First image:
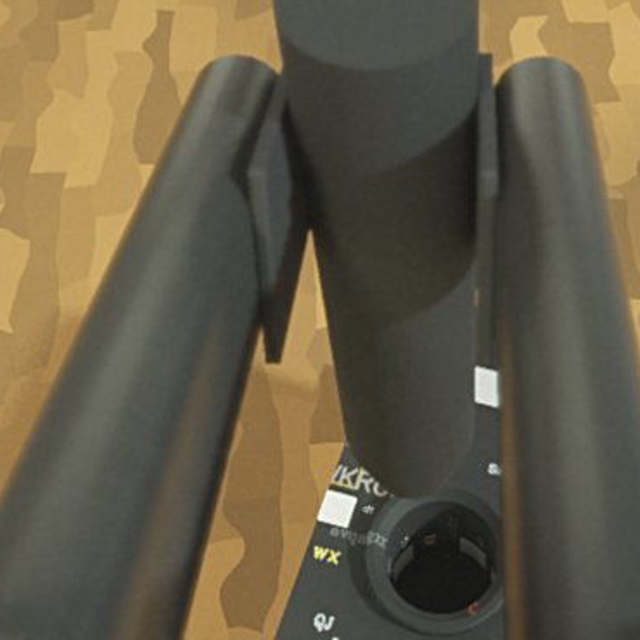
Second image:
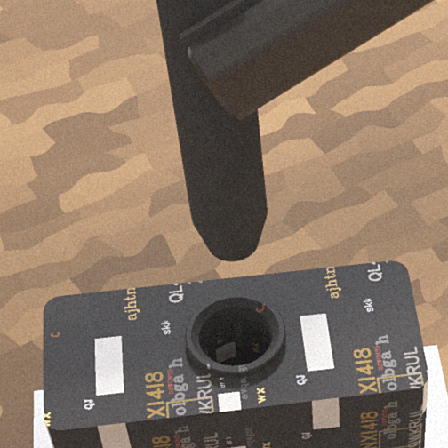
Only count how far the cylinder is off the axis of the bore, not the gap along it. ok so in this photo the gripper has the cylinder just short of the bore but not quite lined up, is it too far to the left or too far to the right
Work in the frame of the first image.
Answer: too far to the left

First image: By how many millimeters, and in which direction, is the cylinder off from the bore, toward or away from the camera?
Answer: 1.0 mm toward the camera

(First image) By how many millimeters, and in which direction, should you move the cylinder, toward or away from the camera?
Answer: 1.0 mm away from the camera

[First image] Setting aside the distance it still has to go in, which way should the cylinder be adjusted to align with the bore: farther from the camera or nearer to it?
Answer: Farther
